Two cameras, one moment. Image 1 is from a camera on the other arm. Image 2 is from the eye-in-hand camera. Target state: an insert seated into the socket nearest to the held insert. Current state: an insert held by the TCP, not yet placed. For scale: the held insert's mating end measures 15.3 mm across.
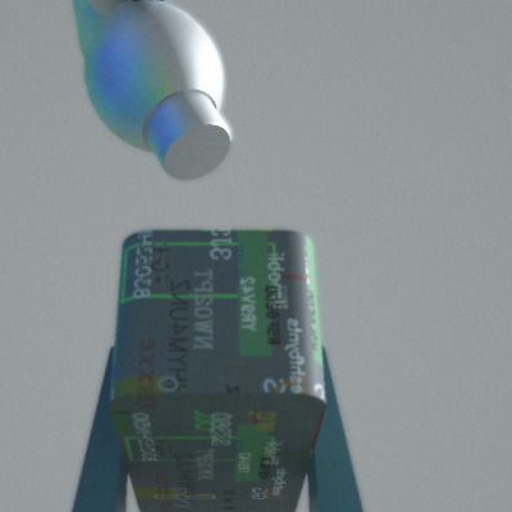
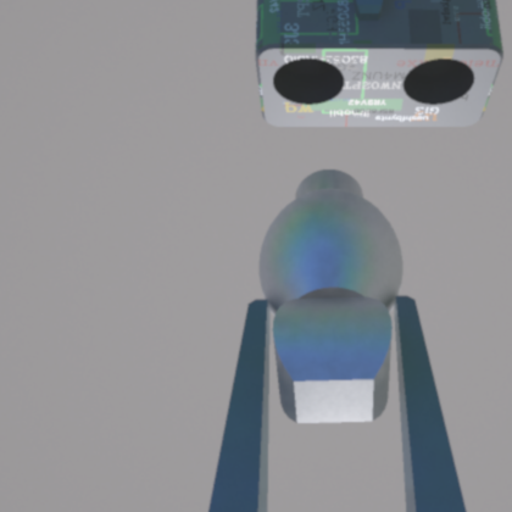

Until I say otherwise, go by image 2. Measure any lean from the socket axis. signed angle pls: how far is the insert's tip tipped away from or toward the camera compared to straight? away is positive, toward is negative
+24°

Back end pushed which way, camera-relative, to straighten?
Away from the camera.

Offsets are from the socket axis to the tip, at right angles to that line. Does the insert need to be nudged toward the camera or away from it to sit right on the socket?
Away from it

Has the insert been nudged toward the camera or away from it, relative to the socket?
Toward it

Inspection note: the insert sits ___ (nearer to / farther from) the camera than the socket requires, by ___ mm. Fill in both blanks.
Nearer to, 0.7 mm

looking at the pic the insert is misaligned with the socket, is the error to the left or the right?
to the right

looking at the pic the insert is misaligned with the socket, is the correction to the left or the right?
to the left
